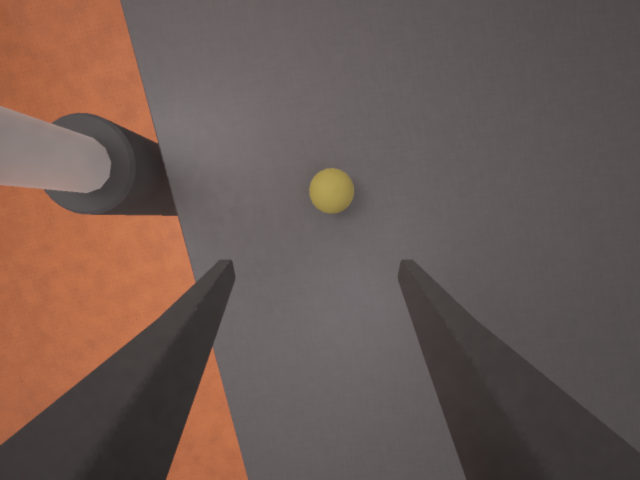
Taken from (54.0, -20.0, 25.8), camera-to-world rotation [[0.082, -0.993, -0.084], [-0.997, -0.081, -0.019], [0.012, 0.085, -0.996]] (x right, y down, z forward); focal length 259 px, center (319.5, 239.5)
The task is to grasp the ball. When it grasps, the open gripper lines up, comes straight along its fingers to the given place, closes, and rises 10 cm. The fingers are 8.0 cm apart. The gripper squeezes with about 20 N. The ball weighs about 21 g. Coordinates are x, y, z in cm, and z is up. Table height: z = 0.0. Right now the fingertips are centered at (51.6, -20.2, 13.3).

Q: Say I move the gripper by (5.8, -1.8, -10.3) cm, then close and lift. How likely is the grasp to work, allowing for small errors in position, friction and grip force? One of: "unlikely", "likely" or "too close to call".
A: too close to call

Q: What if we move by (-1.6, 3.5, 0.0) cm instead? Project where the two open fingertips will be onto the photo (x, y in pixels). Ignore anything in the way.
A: (159, 294) and (324, 294)

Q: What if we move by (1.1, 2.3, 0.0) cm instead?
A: (187, 242) and (354, 242)

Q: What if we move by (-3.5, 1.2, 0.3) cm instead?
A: (202, 338) and (368, 337)

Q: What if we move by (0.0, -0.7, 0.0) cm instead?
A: (248, 269) and (413, 269)

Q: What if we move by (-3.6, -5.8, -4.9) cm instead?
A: (339, 312) and (455, 312)

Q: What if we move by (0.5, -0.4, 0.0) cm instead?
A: (243, 259) and (408, 259)

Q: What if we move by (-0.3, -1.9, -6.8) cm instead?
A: (288, 256) and (395, 256)

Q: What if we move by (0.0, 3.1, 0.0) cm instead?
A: (170, 263) and (336, 263)
